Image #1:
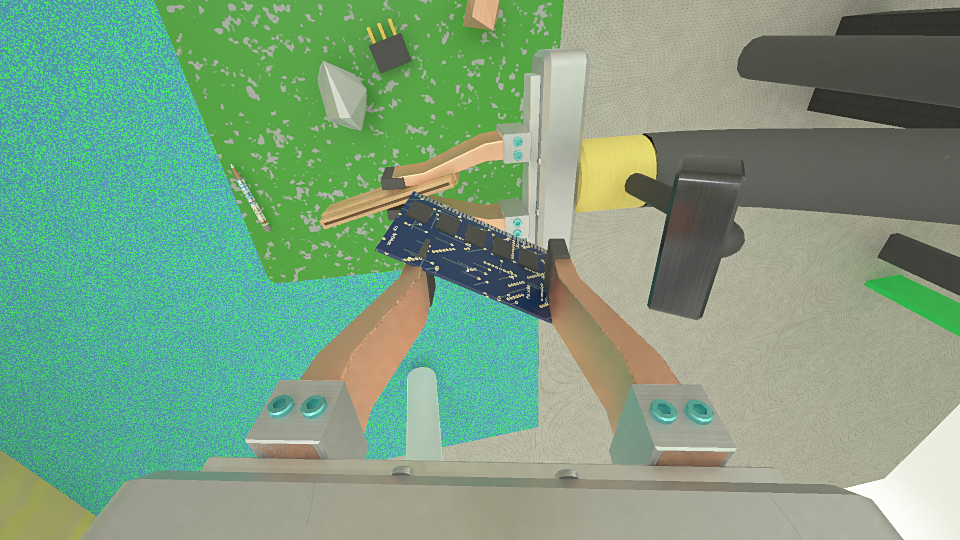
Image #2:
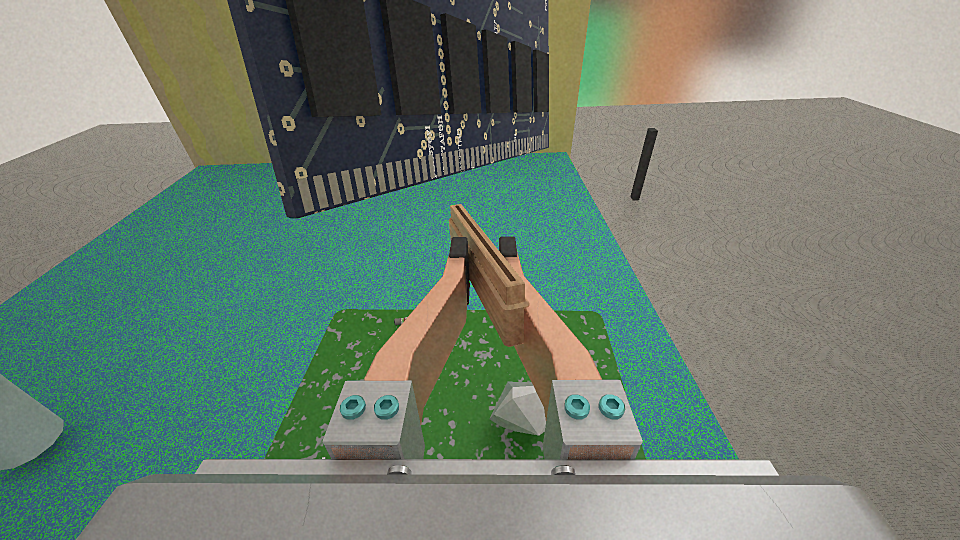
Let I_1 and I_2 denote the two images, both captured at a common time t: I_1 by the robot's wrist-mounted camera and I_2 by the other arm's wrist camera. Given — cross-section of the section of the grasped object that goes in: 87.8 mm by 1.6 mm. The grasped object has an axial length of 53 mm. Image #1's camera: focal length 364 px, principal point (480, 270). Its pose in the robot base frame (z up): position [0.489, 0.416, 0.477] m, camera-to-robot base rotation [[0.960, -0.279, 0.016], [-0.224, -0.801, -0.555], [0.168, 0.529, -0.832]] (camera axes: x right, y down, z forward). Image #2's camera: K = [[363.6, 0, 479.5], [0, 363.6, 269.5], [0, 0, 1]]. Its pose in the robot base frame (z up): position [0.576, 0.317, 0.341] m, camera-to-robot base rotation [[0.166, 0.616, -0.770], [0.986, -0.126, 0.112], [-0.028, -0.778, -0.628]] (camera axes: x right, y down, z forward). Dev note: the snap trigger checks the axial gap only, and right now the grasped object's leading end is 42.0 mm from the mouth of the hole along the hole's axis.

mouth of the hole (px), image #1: (384, 205)
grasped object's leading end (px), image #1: (493, 227)
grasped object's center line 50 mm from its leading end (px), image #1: (480, 287)
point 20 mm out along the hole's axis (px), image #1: (375, 219)
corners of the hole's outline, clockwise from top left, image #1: (326, 222), (445, 183), (447, 186), (327, 225)
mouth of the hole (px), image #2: (477, 234)
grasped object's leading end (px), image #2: (479, 166)
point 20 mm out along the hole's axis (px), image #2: (474, 187)
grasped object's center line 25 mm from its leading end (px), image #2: (469, 23)
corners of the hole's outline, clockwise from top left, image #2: (455, 206), (458, 206), (514, 278), (508, 279)
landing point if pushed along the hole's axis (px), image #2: (489, 331)
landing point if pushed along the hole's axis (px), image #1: (493, 194)

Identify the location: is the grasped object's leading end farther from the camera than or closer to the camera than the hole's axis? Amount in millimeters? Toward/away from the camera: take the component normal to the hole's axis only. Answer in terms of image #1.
closer, 30 mm

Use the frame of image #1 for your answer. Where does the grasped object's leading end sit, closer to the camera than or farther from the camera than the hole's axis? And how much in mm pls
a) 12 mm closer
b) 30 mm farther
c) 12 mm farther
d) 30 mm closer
d

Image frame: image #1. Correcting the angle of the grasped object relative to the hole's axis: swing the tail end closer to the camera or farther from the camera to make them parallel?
closer

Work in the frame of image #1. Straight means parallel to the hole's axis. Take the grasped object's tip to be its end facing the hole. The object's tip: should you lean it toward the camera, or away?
away

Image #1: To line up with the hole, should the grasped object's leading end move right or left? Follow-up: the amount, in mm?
left, 62 mm

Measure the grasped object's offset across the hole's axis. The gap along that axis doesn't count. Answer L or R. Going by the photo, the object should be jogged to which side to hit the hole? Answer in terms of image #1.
L

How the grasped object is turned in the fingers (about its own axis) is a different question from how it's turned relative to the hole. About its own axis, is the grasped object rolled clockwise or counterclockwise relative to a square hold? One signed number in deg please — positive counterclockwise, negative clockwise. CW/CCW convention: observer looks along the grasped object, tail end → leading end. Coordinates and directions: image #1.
-24.5

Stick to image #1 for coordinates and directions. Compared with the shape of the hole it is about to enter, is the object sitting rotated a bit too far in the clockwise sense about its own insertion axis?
Yes

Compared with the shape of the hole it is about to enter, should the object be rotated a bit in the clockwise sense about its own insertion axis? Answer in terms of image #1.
No

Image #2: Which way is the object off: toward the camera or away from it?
Toward the camera, 69 mm.

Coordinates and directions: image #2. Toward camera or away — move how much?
69 mm away from the camera.

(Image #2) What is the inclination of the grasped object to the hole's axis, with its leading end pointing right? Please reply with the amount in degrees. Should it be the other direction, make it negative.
0.6

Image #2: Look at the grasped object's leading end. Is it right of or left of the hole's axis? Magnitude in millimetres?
right, 2 mm
